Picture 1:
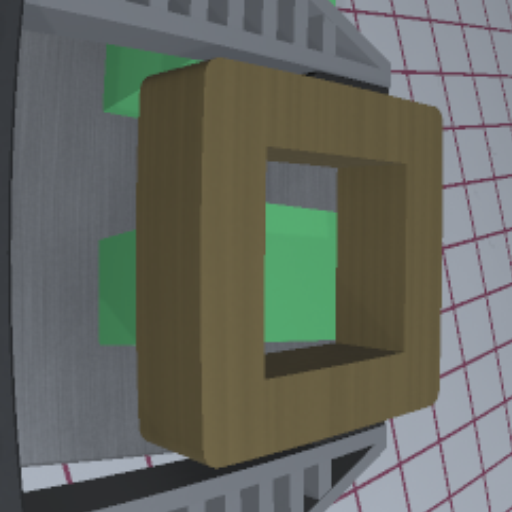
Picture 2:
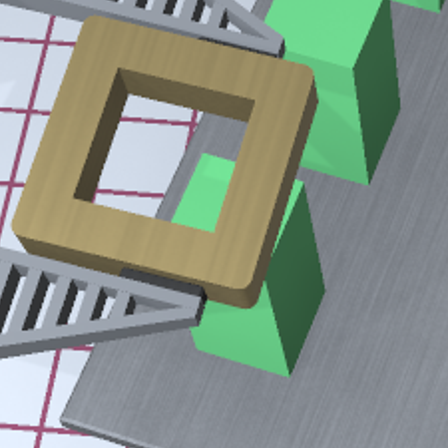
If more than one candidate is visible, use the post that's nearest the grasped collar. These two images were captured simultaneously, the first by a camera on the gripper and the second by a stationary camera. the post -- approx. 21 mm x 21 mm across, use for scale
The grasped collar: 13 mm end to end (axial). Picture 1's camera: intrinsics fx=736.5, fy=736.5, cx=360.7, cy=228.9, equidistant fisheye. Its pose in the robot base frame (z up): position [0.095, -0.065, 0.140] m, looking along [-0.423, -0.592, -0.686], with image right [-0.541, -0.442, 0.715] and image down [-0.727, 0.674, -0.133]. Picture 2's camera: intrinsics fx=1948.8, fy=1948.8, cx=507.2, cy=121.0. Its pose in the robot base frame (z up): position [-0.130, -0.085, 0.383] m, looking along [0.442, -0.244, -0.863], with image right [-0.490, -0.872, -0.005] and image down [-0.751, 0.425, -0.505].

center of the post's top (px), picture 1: (297, 273)
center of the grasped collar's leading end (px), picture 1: (271, 257)
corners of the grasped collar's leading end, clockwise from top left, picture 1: (139, 72), (375, 115), (372, 391), (138, 444)
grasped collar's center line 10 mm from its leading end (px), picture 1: (325, 260)
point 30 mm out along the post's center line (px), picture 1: (451, 251)
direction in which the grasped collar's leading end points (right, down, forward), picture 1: [-0.77, -0.01, 0.64]
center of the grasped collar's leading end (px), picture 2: (174, 173)
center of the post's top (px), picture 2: (232, 213)
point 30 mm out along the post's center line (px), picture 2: (211, 134)
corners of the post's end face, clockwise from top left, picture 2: (203, 152), (303, 181), (263, 275), (160, 244)
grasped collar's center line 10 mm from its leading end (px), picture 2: (167, 154)
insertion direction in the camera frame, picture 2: [0.00, 0.51, 0.86]
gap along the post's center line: 8 mm
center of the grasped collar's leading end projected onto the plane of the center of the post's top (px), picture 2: (180, 192)
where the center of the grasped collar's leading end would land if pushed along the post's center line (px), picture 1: (238, 263)
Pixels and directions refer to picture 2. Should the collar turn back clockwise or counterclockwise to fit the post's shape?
clockwise
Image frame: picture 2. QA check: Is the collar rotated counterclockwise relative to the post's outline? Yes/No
Yes
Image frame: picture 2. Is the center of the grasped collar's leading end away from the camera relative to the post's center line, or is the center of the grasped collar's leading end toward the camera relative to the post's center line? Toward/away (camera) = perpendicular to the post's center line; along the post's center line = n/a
away
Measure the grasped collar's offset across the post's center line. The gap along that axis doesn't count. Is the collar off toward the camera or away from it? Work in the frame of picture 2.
away
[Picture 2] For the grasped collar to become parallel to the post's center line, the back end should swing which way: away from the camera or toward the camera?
away
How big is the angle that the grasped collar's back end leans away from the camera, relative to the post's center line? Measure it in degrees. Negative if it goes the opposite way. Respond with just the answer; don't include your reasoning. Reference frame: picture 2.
-9
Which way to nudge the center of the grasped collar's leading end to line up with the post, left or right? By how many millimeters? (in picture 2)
right, 8 mm
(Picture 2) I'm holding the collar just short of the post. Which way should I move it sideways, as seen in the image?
Right.
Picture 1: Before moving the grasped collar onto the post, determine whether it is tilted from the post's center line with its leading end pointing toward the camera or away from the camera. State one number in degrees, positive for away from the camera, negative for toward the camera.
-3
